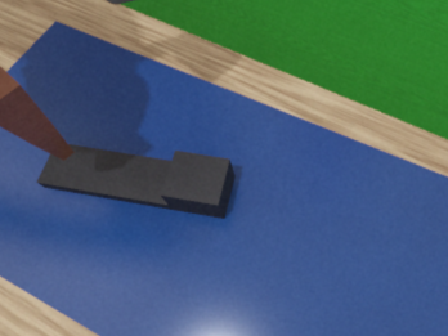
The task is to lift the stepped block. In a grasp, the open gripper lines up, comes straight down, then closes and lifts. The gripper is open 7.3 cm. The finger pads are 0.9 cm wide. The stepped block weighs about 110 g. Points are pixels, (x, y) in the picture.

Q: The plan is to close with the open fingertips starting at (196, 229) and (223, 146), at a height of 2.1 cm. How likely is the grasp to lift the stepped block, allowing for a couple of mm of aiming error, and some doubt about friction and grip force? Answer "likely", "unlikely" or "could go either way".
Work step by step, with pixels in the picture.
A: Way in: clear.
The fingers overlap it by 1.5 cm from their tips.
Width at the pads: 3.8 cm
Once gripped, the pads press on it head-on.
Weight: about 110 g
Center of mass: (157, 180), 4.7 cm horizontally from the middle of where it's gripped
The pads can hold that.
Answer: likely
